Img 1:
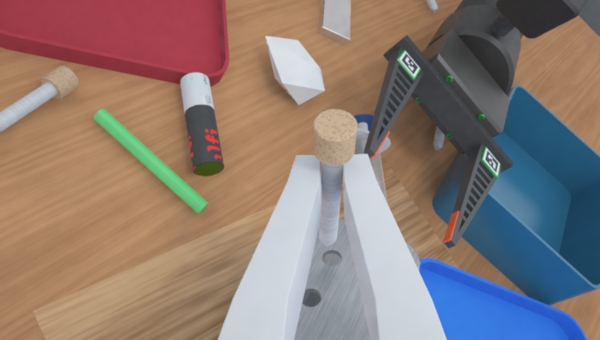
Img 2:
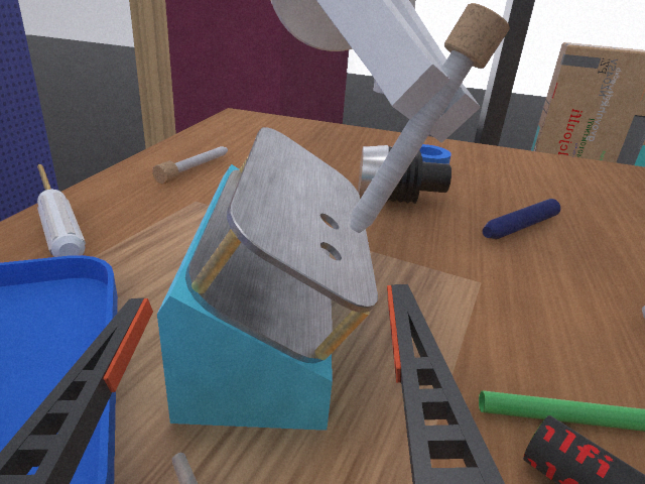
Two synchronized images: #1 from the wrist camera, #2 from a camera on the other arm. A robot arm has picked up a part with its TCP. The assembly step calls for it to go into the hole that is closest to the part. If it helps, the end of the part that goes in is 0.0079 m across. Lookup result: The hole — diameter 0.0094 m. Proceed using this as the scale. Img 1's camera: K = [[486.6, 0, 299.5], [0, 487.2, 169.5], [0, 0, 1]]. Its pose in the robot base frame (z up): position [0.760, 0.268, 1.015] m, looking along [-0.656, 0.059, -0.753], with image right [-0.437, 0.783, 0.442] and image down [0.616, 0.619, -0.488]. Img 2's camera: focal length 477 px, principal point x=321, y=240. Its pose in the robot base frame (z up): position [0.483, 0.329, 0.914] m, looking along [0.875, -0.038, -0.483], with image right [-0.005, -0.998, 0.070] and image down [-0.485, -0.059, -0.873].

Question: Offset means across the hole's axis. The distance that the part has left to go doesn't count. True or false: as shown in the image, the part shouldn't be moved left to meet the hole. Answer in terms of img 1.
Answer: True
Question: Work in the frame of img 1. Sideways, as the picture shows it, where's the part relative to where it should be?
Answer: Too far left
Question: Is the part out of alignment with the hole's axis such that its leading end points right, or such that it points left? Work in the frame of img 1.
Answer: left
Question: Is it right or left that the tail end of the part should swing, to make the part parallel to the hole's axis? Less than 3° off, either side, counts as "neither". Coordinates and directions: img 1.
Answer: neither
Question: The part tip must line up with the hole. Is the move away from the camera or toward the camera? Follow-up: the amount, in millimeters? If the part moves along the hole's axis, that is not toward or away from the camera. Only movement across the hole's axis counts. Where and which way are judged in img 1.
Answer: 0 mm
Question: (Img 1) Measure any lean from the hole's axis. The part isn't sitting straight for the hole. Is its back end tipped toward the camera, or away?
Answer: Toward
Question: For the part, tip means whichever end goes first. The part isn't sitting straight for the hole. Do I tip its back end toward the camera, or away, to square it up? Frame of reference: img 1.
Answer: Away
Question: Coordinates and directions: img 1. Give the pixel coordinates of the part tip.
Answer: x=327, y=241
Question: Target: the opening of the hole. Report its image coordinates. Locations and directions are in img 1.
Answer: x=331, y=257
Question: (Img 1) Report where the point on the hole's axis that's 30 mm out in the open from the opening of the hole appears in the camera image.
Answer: x=332, y=214
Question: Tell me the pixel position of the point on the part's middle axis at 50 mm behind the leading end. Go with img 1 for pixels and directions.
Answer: x=332, y=175
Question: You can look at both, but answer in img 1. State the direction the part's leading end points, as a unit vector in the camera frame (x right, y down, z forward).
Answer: [0.01, 0.62, 0.79]
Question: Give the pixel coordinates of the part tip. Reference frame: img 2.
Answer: x=354, y=229
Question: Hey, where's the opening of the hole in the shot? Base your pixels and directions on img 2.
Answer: x=331, y=251
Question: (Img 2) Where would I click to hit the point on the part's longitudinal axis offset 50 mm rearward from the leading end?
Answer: x=436, y=99
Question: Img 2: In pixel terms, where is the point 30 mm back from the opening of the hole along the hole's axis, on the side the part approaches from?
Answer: x=384, y=187
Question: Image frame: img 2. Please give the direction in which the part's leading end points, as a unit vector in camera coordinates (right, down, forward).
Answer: [-0.50, 0.82, 0.29]
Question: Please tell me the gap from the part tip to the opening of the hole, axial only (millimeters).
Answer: 12 mm
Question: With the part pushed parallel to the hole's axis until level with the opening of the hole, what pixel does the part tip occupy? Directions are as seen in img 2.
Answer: x=335, y=252
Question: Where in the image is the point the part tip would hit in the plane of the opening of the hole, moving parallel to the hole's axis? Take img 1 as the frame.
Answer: x=327, y=257
